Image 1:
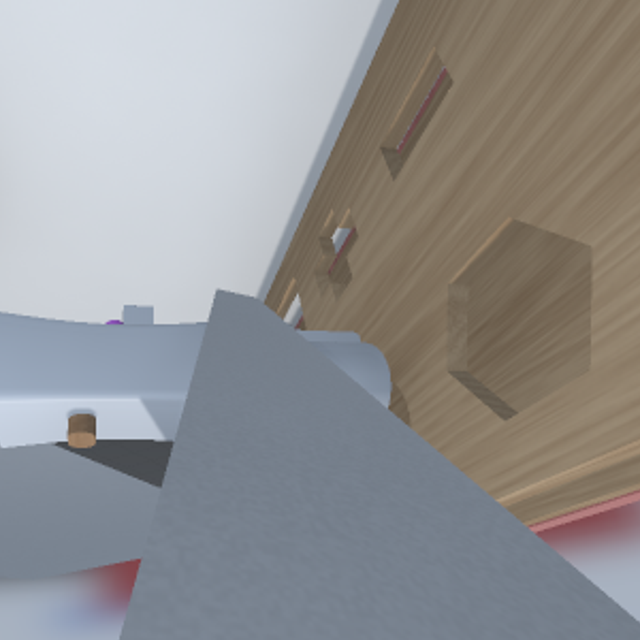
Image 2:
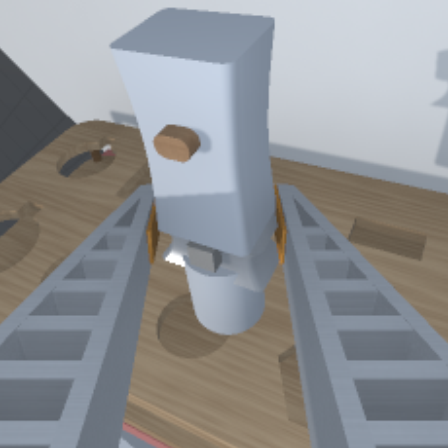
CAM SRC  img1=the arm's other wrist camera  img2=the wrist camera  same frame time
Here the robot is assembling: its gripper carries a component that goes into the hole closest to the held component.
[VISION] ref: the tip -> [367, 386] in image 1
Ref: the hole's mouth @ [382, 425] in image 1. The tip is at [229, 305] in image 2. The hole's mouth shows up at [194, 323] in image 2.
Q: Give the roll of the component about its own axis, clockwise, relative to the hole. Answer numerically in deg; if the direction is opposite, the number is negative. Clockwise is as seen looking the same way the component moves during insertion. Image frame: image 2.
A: 0
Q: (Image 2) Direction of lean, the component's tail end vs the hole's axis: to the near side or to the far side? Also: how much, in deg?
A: 0°
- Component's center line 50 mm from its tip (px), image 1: [138, 384]
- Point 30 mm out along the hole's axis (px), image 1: [260, 426]
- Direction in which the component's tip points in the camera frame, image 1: [0.97, 0.01, 0.23]
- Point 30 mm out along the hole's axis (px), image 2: [177, 253]
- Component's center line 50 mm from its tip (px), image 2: [210, 158]
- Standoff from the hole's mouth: 7.2 mm
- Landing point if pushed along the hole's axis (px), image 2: [231, 319]
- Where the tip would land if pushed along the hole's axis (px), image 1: [396, 387]
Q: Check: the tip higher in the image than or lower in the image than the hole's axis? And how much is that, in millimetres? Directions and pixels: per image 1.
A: Higher, 8.7 mm
